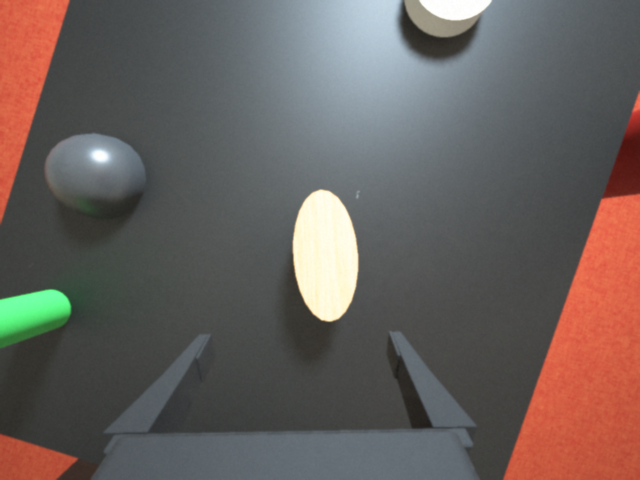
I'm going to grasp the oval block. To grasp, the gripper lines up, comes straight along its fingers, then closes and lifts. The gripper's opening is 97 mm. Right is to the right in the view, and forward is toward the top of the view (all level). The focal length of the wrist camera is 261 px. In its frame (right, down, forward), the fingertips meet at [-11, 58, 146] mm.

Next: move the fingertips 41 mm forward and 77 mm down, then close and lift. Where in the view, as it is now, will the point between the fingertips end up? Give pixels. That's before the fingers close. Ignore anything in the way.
[307, 258]

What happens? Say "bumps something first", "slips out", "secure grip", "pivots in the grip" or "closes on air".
secure grip
